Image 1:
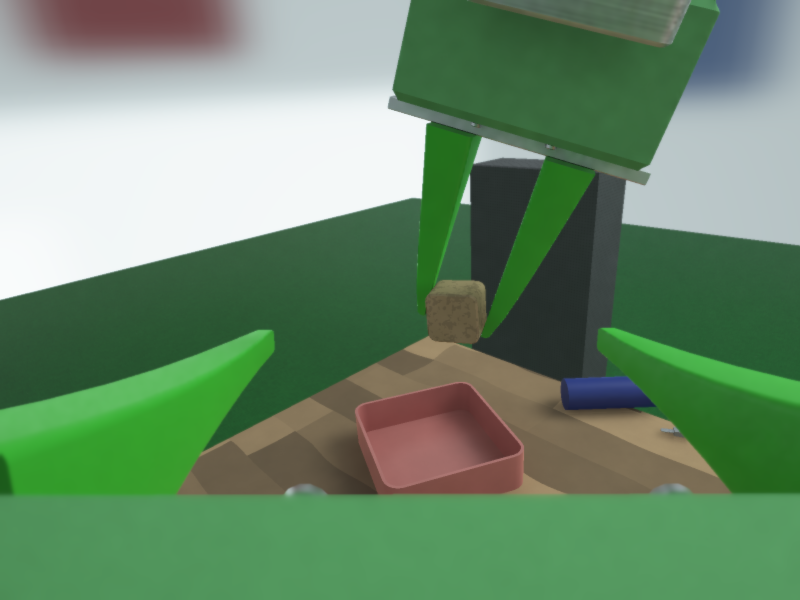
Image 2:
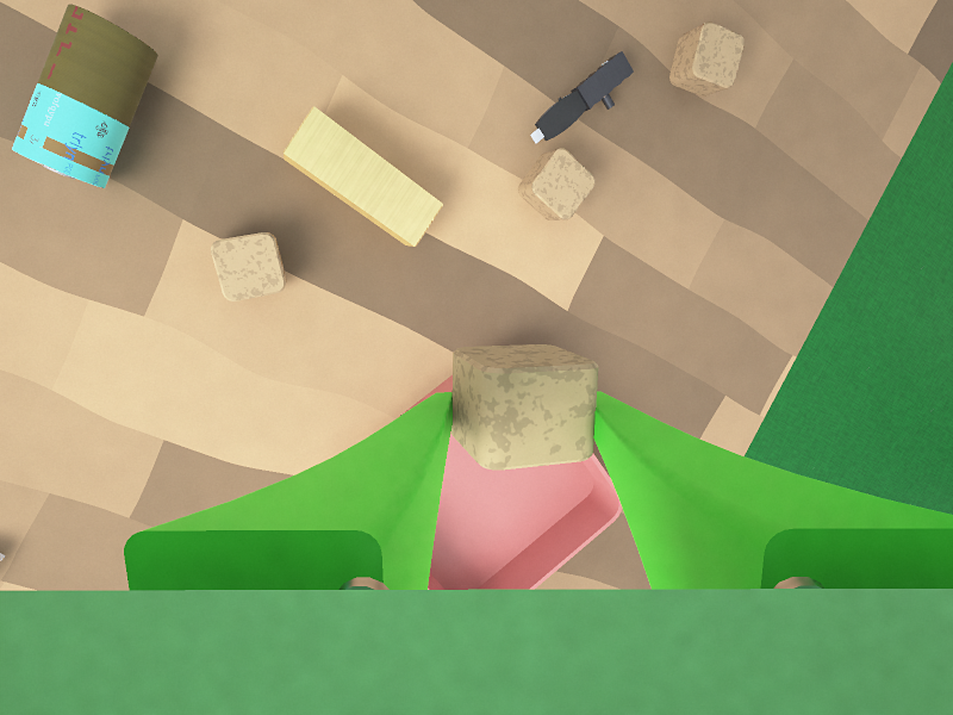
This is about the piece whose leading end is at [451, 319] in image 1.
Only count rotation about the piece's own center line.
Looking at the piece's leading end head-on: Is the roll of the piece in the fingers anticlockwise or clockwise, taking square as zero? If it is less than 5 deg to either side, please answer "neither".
anticlockwise

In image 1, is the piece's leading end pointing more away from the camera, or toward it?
toward

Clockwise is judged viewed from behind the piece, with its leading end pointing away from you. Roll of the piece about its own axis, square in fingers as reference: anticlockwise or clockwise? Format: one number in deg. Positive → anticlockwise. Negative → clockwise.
-20
